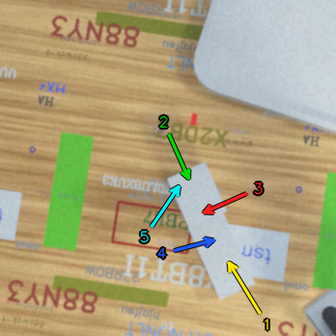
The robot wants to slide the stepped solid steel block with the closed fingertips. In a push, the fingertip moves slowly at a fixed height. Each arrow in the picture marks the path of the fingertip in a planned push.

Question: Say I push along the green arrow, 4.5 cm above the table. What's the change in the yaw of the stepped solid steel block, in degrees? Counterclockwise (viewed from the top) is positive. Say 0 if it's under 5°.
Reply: 0
